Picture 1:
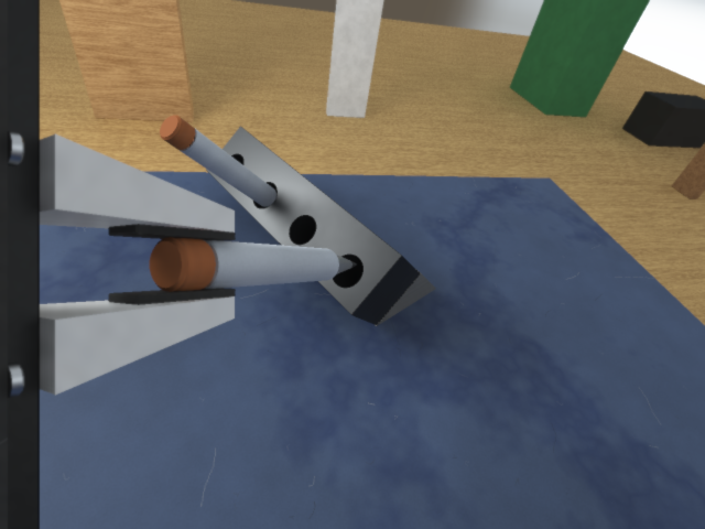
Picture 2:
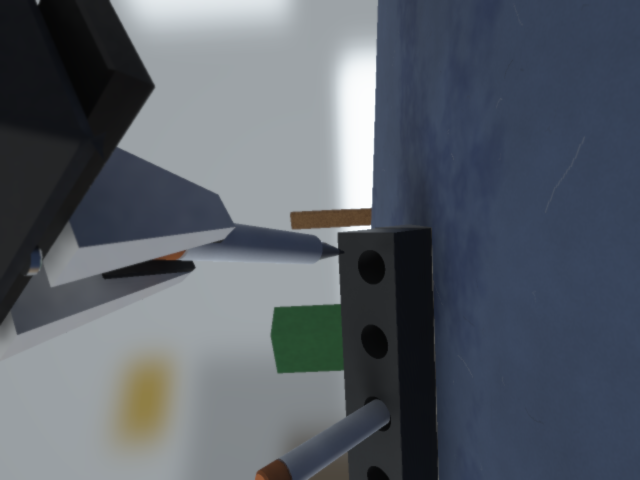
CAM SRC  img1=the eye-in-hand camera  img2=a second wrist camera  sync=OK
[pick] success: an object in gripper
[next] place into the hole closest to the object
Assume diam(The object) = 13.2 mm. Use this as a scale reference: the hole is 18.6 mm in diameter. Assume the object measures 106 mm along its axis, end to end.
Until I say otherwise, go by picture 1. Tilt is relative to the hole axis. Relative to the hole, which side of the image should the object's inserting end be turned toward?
Left

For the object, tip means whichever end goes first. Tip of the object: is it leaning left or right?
Right.

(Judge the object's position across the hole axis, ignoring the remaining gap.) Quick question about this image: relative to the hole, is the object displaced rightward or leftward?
It's displaced rightward.

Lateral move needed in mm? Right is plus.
-10.8 mm

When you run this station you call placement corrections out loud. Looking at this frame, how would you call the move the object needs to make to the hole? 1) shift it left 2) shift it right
1

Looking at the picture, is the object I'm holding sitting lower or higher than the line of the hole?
lower

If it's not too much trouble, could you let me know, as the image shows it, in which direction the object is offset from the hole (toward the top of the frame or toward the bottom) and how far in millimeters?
Toward the bottom of the frame, 2.1 mm

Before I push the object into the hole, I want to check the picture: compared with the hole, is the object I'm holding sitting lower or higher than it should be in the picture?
lower

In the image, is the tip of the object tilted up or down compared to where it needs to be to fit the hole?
up

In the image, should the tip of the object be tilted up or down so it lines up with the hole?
down
